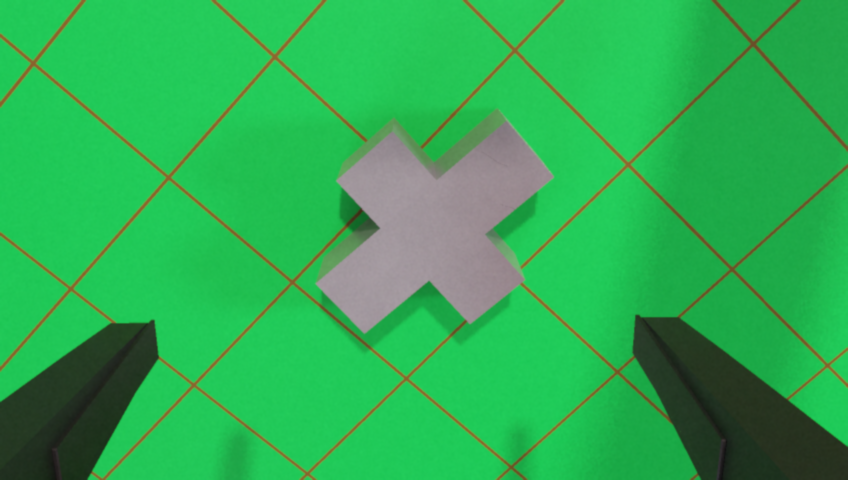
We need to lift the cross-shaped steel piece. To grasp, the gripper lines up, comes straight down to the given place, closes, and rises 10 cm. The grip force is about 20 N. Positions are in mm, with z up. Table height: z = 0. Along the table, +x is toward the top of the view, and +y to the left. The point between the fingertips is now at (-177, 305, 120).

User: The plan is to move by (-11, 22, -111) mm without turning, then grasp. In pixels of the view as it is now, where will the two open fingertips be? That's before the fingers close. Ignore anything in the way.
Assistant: (196, 224) and (468, 221)

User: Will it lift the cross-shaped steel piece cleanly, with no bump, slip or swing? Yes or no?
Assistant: No
